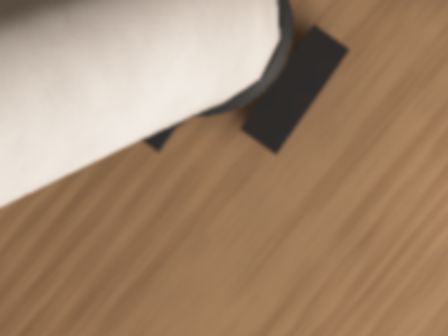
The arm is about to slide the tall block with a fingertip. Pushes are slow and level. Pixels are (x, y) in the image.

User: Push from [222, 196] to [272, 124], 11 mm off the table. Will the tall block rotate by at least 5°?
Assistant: No

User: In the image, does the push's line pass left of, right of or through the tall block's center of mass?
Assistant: Through it

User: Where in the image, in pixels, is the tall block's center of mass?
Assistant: [296, 89]

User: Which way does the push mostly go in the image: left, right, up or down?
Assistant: up
